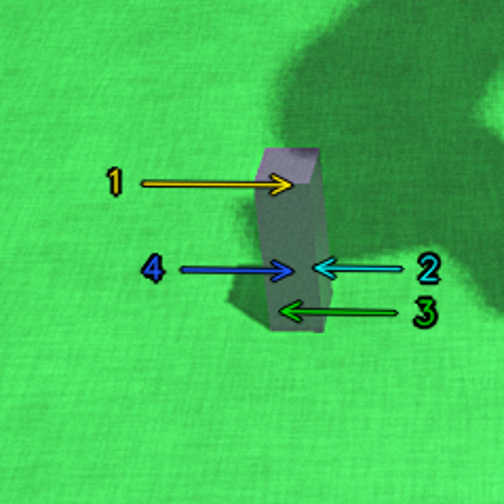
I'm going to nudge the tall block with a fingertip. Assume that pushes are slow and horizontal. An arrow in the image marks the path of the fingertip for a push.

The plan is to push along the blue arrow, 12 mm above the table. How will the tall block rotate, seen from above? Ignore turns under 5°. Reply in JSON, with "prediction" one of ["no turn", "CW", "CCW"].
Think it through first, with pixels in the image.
The push goes from [182, 269] to [290, 271].
In the image, it goes mostly right.
The center of mass is at [294, 241]. Projected to the push's height, it's at [299, 286].
The push's line passes above the center of mass.
Pushing right, above the center of mass, turns it clockwise.
Answer: {"prediction": "CW"}
